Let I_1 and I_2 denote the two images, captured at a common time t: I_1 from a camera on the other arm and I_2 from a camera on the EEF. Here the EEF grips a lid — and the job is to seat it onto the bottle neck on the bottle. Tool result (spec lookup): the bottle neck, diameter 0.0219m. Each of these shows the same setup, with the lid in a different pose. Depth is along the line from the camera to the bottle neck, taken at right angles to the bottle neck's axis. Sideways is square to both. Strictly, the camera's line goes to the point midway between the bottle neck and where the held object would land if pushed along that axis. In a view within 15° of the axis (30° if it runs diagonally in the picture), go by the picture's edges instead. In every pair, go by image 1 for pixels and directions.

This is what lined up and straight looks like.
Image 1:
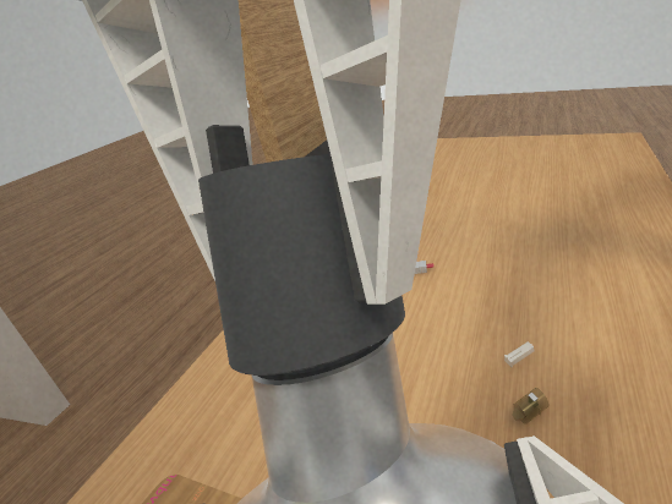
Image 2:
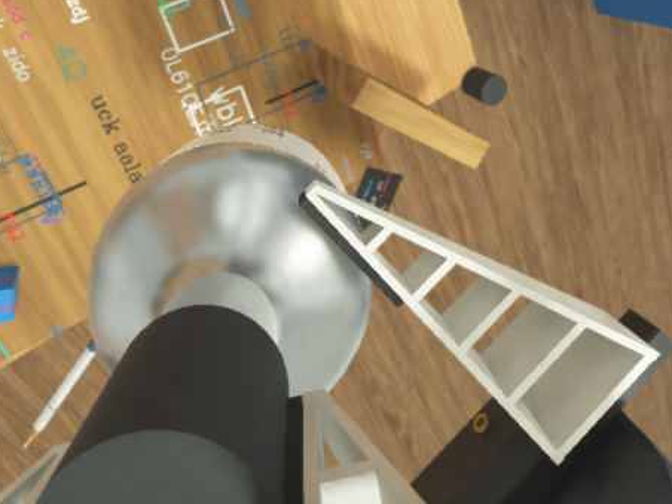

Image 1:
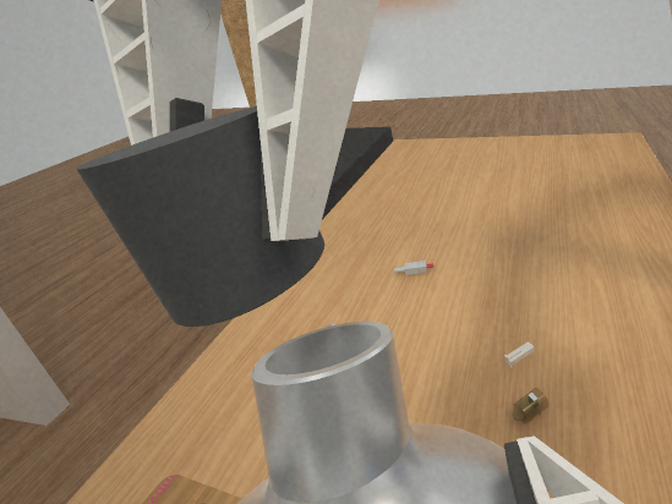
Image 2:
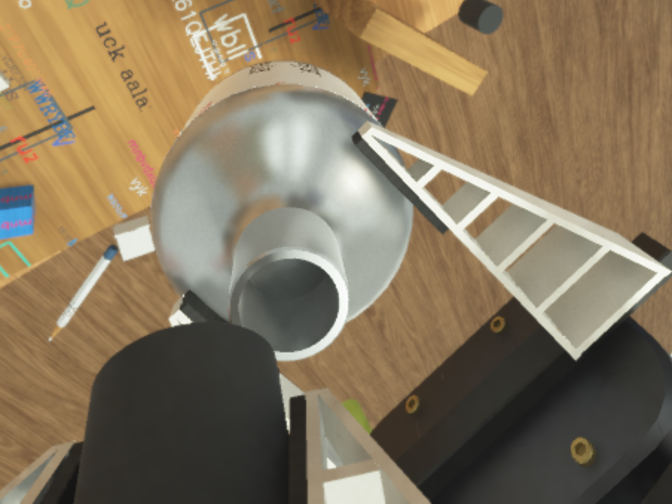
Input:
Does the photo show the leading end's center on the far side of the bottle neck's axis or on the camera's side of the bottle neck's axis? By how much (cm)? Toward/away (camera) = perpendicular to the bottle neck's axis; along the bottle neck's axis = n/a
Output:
1.31 cm to the far side
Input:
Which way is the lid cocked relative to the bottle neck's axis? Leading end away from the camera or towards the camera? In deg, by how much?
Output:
17° away
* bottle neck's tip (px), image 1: (325, 346)

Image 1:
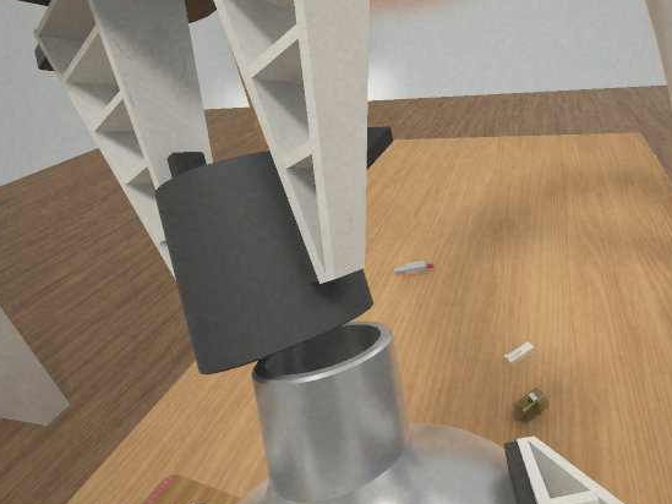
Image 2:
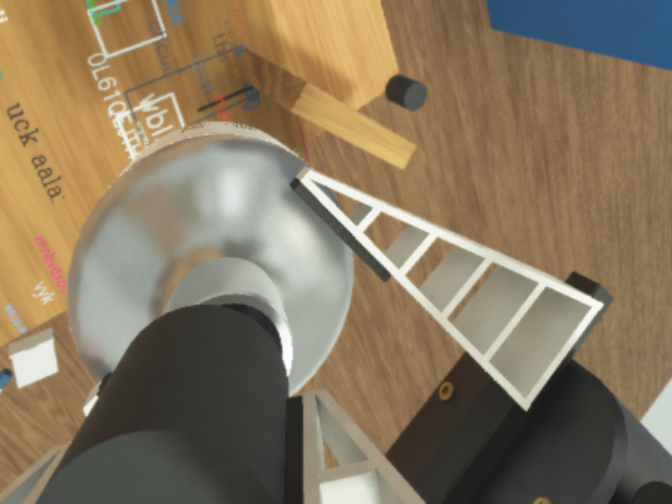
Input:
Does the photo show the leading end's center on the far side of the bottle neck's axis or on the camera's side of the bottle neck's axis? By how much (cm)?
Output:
0.25 cm to the far side
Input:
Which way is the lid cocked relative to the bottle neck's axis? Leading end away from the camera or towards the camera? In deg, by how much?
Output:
9° towards
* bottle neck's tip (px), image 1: (325, 346)

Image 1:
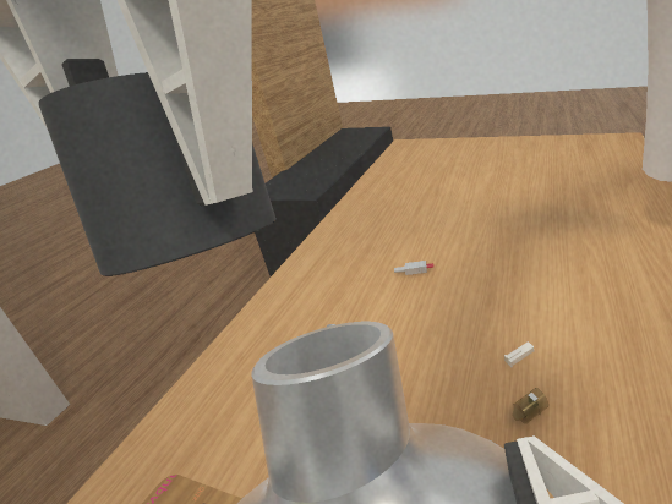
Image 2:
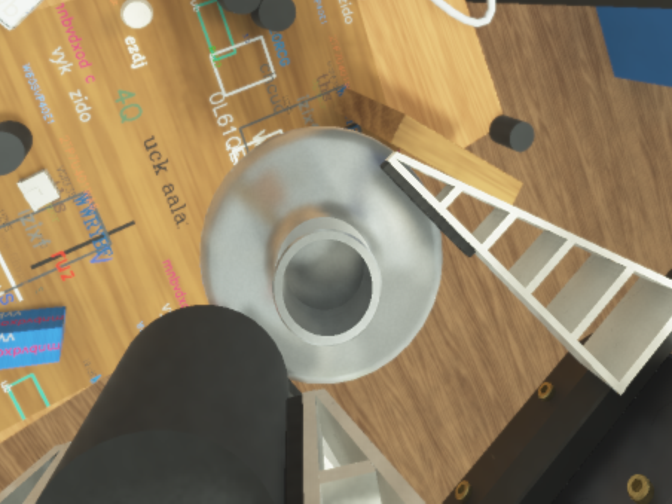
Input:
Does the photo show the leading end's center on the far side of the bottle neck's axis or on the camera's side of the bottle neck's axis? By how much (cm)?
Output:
1.54 cm to the far side
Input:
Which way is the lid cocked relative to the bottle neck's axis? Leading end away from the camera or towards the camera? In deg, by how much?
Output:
4° away
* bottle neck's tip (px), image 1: (325, 346)
